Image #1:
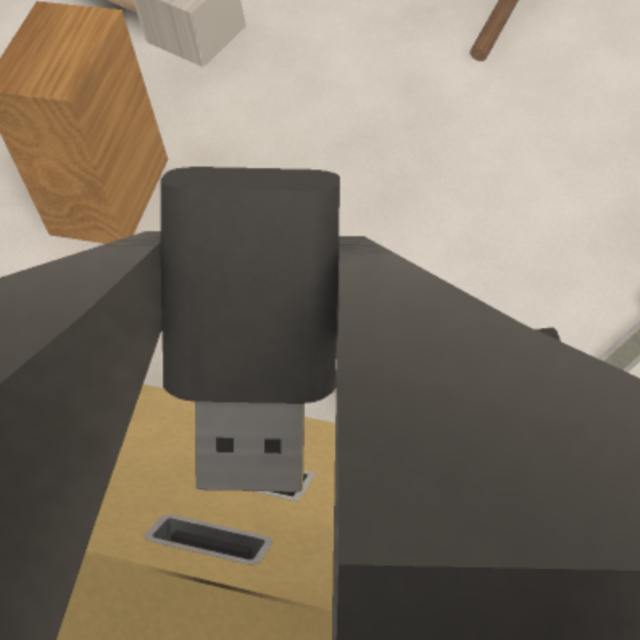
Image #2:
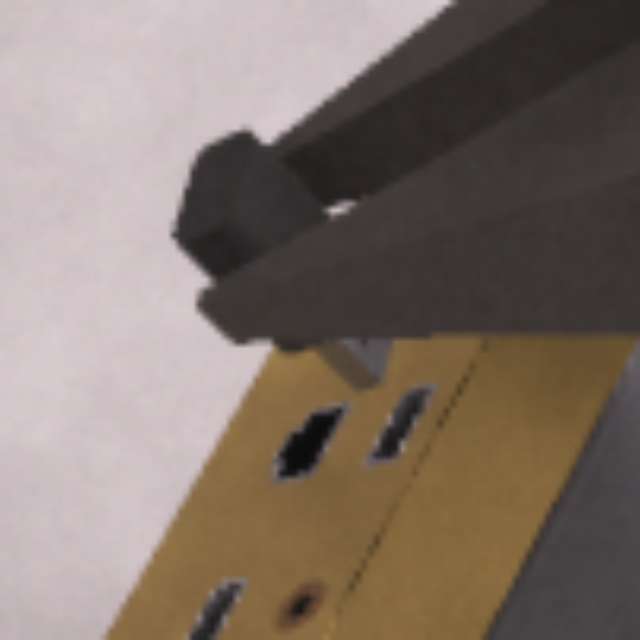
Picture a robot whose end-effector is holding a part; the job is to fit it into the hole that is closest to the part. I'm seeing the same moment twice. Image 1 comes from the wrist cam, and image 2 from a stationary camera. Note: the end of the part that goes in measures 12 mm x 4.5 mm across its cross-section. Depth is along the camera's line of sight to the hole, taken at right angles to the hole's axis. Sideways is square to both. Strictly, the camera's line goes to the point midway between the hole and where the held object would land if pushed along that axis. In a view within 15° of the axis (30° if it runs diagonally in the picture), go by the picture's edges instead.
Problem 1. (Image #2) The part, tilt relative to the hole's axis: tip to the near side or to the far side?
far side

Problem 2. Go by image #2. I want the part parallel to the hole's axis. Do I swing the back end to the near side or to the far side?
far side

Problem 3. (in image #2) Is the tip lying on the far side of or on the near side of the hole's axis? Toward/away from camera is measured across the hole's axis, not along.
far side

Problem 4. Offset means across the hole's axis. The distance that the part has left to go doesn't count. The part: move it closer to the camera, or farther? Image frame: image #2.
Closer

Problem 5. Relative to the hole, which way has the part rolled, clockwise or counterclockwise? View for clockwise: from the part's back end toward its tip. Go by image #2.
counterclockwise

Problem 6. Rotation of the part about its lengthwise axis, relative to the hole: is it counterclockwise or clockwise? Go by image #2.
counterclockwise
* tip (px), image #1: (250, 482)
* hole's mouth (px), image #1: (209, 538)
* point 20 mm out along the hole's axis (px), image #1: (223, 377)
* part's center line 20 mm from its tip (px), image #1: (251, 316)
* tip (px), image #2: (378, 357)
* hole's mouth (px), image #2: (400, 424)
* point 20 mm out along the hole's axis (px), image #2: (306, 324)
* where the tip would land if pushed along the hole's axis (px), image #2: (417, 398)
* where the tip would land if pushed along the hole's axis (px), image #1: (244, 549)

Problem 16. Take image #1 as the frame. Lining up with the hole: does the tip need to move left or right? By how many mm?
4 mm left

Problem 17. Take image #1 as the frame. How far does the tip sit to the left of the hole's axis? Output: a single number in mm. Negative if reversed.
-4
